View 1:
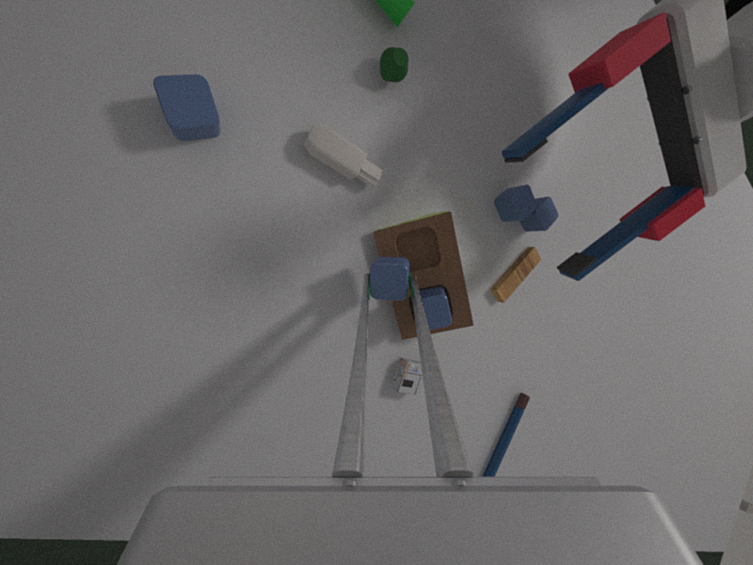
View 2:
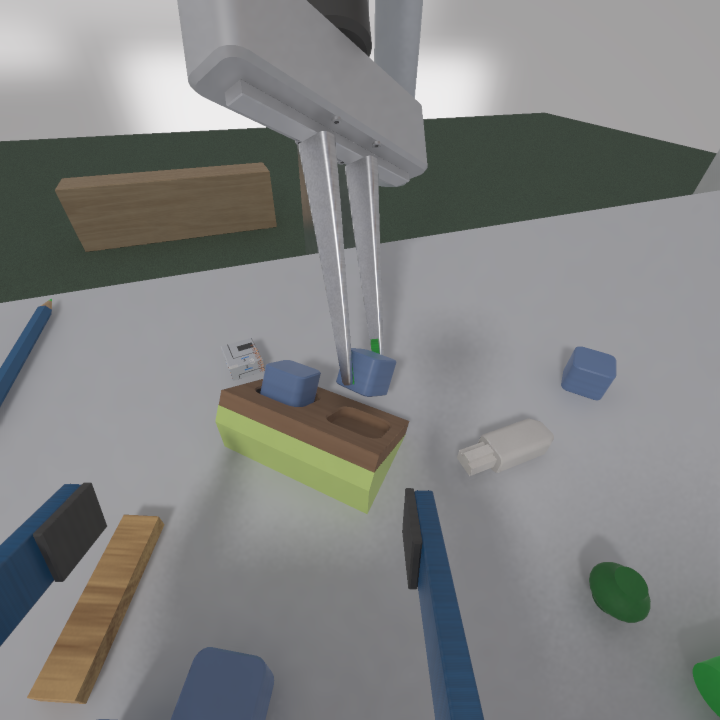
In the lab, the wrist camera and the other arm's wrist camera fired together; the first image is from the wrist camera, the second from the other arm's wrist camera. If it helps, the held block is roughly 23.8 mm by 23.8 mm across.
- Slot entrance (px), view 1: (418, 250)
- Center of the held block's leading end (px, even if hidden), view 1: (391, 273)
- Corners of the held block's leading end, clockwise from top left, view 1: (375, 257), (408, 258), (407, 290), (375, 288)
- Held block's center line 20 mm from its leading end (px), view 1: (388, 282)
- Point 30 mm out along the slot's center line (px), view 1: (419, 258)
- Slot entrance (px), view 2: (359, 421)
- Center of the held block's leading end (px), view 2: (361, 389)
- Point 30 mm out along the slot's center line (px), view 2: (374, 365)
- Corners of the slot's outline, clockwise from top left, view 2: (322, 418), (345, 405), (393, 423), (376, 440)
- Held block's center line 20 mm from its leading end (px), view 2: (371, 355)
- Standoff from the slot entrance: 0.98 cm
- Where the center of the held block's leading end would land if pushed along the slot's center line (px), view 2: (357, 405)
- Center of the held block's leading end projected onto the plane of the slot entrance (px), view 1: (392, 270)

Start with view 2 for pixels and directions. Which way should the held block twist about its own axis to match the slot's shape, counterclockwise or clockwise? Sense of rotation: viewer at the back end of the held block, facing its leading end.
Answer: Counterclockwise

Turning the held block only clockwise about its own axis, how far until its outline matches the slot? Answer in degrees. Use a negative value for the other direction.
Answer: -15

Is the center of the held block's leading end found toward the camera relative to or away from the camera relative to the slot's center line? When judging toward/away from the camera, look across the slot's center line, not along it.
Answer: Away

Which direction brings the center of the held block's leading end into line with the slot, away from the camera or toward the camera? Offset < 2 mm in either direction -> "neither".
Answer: Toward

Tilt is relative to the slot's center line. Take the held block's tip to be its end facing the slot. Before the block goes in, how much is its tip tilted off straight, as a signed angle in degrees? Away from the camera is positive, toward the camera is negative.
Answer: -4°

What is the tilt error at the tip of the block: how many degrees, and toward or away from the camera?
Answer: 4° toward the camera
